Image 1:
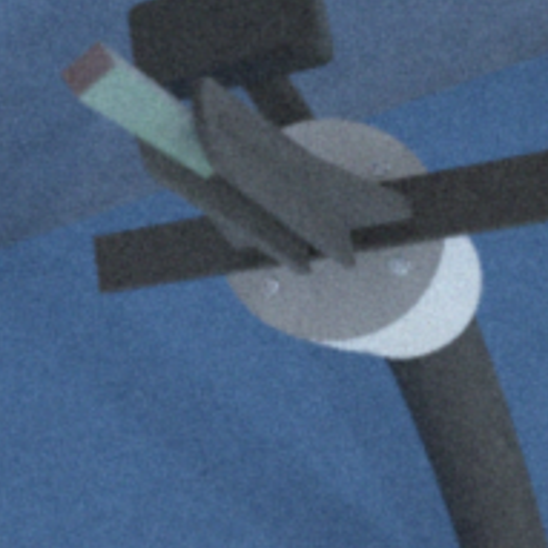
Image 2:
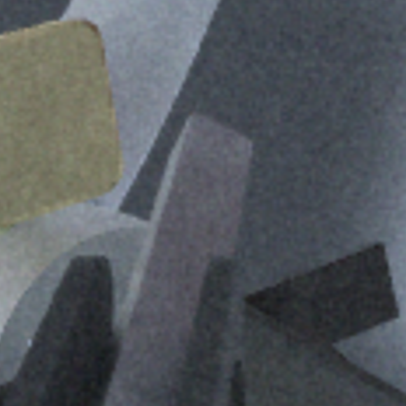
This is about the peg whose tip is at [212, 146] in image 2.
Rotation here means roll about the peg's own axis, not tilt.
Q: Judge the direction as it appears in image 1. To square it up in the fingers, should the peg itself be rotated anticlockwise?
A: no

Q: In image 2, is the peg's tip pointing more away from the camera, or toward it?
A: away

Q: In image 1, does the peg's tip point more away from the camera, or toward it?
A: toward

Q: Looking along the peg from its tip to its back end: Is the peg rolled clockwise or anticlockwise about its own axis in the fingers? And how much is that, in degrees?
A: anticlockwise, 27.7°
